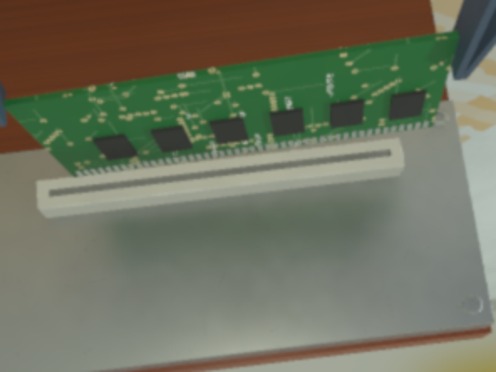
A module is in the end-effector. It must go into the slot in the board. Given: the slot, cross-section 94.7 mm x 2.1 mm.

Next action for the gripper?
Tilt the module's back end 6 degrees right, pivoting on its leading end. Shift the module 8 mm left and 1 mm toward the camera. Then slide it straight in.
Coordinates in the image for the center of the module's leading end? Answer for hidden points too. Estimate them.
[248, 150]
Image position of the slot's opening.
[220, 173]
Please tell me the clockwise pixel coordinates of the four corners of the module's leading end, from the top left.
[82, 170], [422, 122], [423, 128], [82, 176]
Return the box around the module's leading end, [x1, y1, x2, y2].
[82, 122, 423, 176]
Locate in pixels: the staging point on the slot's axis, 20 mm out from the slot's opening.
[215, 141]
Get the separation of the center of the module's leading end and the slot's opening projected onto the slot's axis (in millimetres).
11
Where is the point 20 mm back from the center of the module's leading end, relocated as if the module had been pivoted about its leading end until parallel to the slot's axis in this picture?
[247, 113]
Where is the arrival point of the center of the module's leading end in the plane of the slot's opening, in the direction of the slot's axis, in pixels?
[249, 167]
